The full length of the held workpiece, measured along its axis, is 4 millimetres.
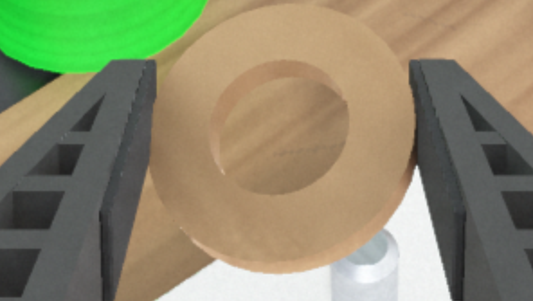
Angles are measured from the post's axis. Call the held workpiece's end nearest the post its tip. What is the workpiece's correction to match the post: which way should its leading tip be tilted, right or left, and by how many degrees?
Left, 10 degrees
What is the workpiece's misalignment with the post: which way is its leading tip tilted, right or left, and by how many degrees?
Right, 10 degrees
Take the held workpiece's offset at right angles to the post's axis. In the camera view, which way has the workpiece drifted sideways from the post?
To the left
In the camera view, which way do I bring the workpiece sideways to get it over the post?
To the right
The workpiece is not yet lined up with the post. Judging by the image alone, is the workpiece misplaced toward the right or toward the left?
Toward the left
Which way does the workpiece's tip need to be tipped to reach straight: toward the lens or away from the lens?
Toward the lens, by 16°.
